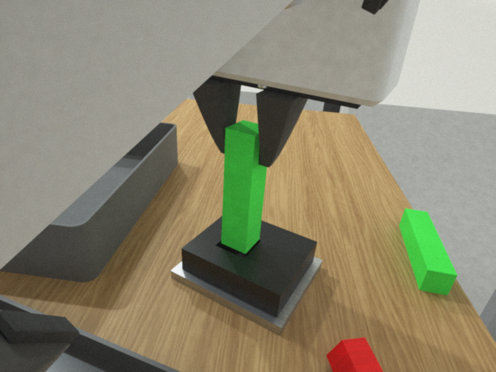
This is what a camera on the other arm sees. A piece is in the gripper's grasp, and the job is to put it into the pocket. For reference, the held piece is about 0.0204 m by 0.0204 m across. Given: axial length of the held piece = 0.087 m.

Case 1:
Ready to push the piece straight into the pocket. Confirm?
Yes. It's lined up and straight, so slide it straight in.
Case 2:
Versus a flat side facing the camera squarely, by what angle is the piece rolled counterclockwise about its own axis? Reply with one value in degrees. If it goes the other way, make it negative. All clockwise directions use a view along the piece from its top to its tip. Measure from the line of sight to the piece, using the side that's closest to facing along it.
-29.1
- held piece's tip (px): (240, 241)
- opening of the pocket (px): (238, 242)
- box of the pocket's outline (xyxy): [215, 229, 261, 258]
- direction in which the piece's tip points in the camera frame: [-0.07, 0.87, 0.49]
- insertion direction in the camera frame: [-0.07, 0.87, 0.49]
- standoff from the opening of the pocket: 1.7 mm
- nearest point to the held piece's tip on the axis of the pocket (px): (238, 241)
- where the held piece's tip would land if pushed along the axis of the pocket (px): (240, 243)
